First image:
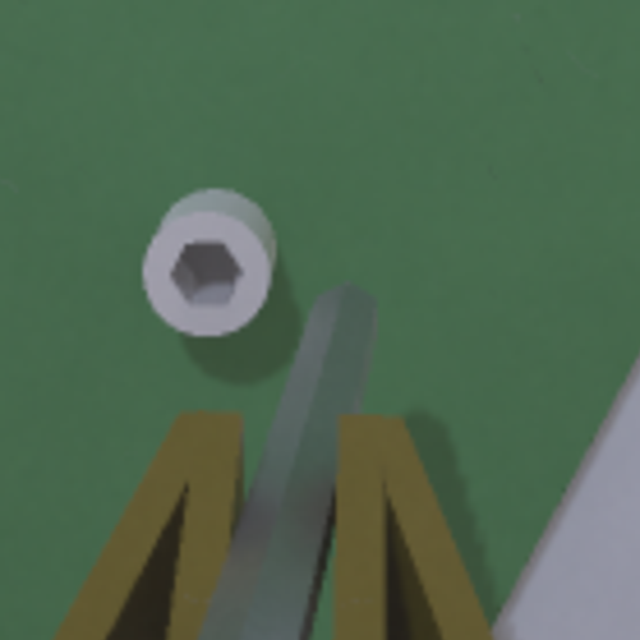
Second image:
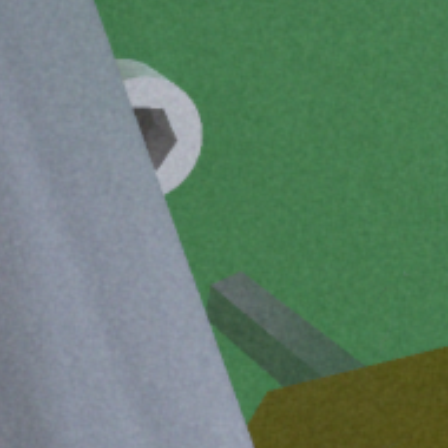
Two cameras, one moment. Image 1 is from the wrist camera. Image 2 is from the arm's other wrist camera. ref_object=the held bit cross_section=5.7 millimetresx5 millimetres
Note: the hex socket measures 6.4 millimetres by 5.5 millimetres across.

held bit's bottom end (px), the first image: [347, 314]
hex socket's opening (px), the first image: [206, 274]
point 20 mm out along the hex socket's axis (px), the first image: [178, 350]
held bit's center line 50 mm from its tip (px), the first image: [273, 575]
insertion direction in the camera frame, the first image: [0.02, -0.06, 1.00]
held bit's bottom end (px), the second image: [233, 302]
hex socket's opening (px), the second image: [142, 139]
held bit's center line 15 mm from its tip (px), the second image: [298, 355]
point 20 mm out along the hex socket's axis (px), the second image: [215, 201]
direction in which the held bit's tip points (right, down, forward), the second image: [-0.33, -0.33, 0.89]
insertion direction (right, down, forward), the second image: [-0.33, -0.38, 0.87]
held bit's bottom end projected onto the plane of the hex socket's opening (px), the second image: [192, 262]
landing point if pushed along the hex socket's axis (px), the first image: [352, 273]
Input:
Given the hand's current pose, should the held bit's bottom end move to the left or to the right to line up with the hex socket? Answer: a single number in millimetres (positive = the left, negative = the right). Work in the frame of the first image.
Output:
+12.1
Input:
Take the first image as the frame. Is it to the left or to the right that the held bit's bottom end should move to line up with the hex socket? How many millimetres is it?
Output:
left, 12.1 mm
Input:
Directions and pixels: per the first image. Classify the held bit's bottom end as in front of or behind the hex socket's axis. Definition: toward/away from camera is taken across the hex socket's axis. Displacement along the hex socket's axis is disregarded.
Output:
in front
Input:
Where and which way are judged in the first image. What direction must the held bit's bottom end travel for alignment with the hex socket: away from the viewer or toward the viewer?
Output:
away
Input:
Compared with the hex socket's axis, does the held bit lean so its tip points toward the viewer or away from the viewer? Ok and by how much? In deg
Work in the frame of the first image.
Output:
away, 1 degree
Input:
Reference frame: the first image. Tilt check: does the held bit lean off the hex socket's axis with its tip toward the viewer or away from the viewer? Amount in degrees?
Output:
away, 1 degree
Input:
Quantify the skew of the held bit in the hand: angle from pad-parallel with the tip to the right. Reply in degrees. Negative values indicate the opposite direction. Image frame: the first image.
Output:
+4
